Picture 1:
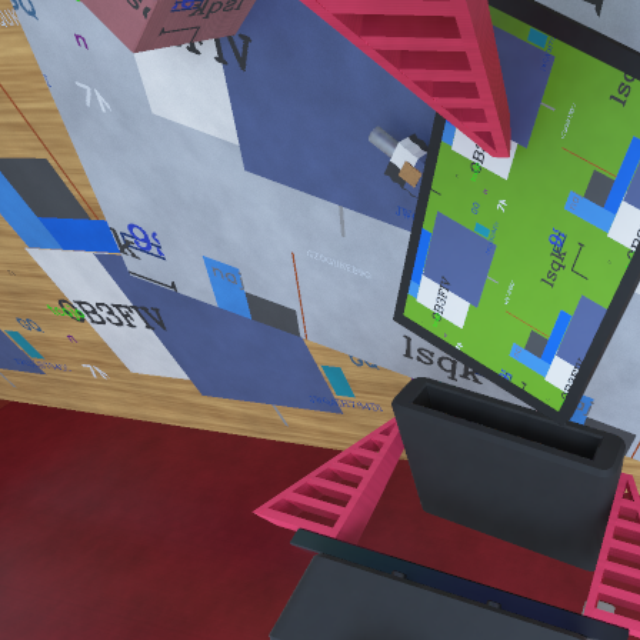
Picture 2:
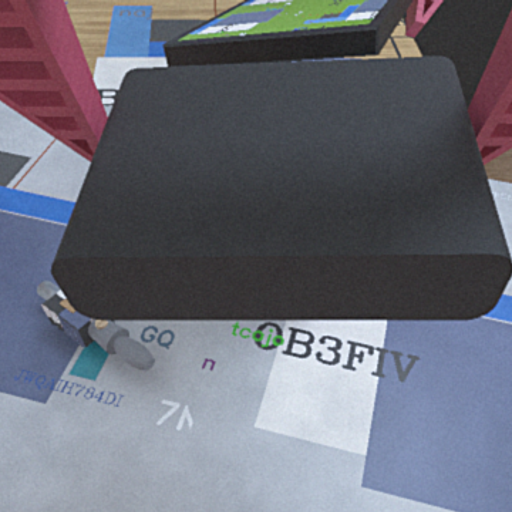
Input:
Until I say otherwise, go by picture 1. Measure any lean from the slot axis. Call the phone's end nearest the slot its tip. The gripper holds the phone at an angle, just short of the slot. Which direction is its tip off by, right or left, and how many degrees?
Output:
Left, 20 degrees
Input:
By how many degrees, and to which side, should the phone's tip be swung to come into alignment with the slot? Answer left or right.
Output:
20 degrees, right
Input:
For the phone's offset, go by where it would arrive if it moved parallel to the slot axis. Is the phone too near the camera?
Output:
No
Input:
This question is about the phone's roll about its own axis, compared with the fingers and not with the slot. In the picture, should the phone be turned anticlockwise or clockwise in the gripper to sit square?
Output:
anticlockwise
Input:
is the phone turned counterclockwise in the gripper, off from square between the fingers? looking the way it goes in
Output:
no
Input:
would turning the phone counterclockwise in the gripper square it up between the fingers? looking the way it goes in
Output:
yes
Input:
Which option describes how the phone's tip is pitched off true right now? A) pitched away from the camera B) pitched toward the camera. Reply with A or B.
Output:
B
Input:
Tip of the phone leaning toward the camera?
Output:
Yes
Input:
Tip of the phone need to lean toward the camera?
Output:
No
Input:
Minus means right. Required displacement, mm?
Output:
-6.4 mm
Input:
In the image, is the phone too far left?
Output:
Yes
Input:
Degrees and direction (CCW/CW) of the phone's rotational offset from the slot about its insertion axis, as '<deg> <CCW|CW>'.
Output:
7 CW
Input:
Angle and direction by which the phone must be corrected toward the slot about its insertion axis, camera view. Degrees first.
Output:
7° counterclockwise
